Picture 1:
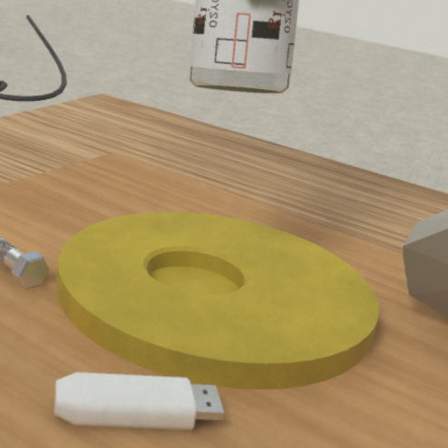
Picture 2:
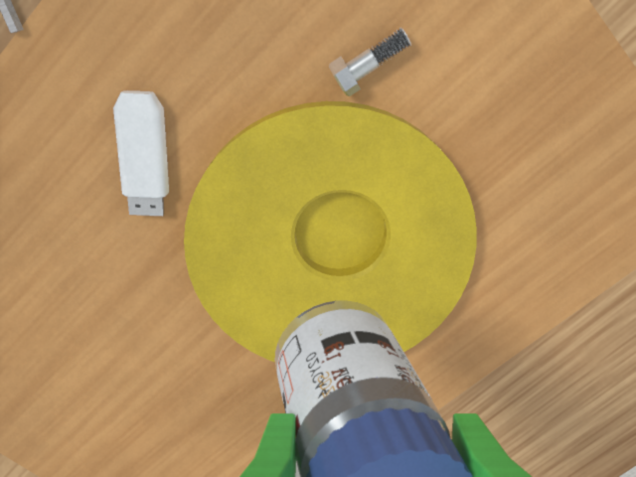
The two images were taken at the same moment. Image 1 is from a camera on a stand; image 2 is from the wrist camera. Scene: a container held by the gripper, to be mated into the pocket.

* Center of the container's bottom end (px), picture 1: (238, 89)
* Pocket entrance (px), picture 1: (196, 269)
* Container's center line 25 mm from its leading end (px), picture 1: (245, 17)
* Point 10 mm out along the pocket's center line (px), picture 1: (199, 246)
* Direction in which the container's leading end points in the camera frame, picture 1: [-0.07, 0.98, 0.20]
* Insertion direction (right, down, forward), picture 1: [-0.11, 0.92, 0.37]
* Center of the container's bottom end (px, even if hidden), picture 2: (332, 349)
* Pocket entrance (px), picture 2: (340, 237)
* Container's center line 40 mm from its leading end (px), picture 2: (371, 447)
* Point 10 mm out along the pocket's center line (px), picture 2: (342, 247)
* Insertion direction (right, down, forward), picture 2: [-0.02, -0.41, 0.91]
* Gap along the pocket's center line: 74.9 mm
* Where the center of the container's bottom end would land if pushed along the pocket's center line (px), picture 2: (325, 243)
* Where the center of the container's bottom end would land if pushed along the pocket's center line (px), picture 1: (207, 276)
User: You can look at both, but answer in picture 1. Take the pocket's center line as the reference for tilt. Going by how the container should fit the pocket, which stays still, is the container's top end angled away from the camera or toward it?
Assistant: The top end is angled 10 degrees away from the camera.
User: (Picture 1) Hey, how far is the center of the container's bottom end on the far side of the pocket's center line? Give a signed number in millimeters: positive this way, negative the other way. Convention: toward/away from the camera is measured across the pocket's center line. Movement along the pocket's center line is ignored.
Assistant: -5.4
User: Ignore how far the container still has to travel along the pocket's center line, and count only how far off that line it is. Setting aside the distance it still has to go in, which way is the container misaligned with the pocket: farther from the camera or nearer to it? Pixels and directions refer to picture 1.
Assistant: Nearer
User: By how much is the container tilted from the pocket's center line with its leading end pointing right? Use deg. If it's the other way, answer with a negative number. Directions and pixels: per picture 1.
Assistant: 4
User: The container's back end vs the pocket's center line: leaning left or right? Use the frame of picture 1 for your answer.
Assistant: Left
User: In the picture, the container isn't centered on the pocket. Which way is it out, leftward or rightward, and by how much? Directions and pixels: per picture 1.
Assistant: Rightward, 4.8 mm
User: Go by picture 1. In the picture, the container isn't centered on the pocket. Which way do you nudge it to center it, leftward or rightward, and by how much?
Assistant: Leftward, 4.8 mm
